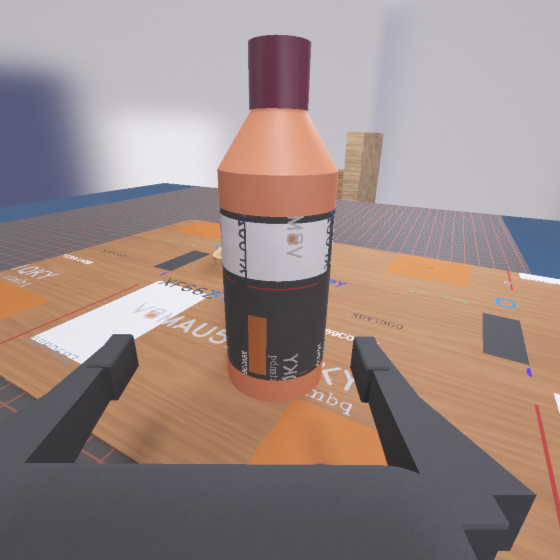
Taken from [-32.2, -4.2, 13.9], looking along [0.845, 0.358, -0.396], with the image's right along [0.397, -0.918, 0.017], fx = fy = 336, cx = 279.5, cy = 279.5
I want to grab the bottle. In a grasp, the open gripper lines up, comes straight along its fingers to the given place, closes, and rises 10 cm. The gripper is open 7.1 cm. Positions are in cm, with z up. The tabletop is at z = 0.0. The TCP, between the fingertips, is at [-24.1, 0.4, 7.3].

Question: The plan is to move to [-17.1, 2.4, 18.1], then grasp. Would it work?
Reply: No.

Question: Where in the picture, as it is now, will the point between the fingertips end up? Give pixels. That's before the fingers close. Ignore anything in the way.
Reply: [280, 20]

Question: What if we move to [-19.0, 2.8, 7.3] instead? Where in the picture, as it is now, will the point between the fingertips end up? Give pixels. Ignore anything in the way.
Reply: [251, 283]

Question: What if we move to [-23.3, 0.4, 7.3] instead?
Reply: [255, 338]
